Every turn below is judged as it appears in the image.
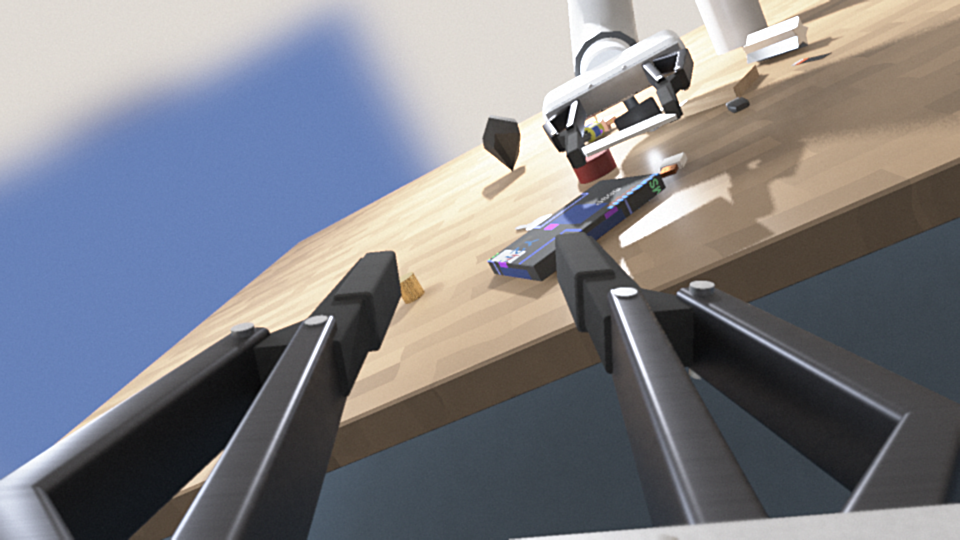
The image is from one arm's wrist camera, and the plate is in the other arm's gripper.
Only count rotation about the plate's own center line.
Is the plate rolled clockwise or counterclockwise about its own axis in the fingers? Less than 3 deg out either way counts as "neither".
clockwise
